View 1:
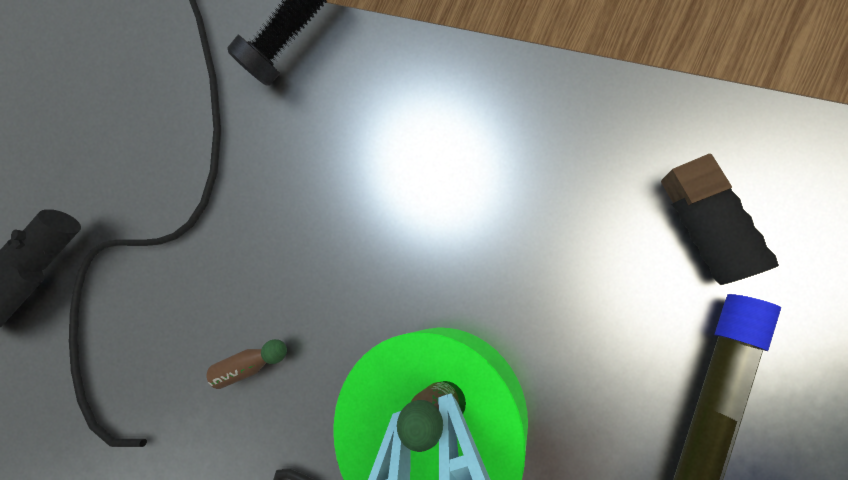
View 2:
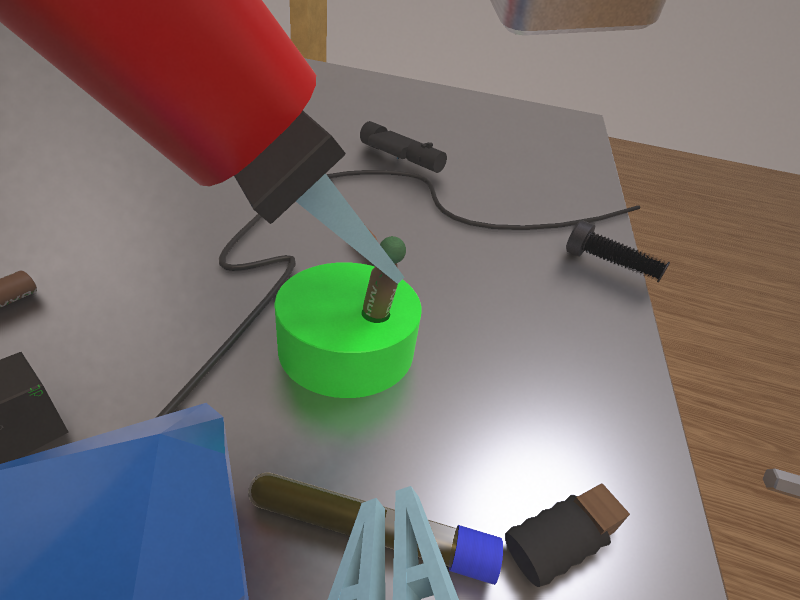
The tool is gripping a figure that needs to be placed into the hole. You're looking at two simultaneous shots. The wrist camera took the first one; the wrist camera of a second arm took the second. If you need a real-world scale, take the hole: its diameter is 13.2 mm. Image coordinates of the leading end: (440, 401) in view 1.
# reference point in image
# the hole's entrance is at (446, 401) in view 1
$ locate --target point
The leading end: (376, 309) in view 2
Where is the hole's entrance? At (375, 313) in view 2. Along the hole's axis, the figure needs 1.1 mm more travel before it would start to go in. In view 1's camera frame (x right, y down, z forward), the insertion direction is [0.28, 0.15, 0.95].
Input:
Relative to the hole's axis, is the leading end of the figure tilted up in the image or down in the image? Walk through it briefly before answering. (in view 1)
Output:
Leading end at (440, 401)
30 mm back along its center line: (423, 420)
If it were straight, that would be at (409, 432)
The difference has a component of 12.6 px up in the image
At about 4.21 px/mm, that's 12.6 / 4.21 = 3.0 mm
Its tail end leans asin(3.0 / 30) = 6° that way, so its leading end points down in the image
Final answer: down
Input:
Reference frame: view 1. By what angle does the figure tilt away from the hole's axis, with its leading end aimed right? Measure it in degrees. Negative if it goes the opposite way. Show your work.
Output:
Leading end at (440, 401)
30 mm back along its center line: (423, 420)
If it were straight, that would be at (409, 432)
The difference has a component of 14.1 px right
At about 3.75 px/mm, that's 14.1 / 3.75 = 3.8 mm
Its tail end leans asin(3.8 / 30) = 7° that way, so its leading end points left
Final answer: -7
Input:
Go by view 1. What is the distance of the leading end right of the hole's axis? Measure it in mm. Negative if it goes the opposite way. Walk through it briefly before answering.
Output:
Leading end at (440, 401), hole at (446, 401)
Gap along the axis ≈ 1.1 mm
Pushed straight in, it lands at (441, 400)
Its miss has a component of 5.4 px left
Scale that way ≈ 2.89 px/mm
Offset = 5.4 / 2.89 = 1.9 mm
Final answer: -1.9
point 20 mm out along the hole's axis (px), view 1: (428, 420)
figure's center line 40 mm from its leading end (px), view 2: (395, 239)
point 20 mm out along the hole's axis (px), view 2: (379, 277)
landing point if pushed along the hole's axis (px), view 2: (375, 311)
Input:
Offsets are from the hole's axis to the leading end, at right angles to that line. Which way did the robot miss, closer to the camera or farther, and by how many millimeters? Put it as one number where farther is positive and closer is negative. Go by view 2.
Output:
+1.9 mm
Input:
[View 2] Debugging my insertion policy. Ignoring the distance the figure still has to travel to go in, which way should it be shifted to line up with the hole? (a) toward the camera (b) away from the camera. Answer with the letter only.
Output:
a
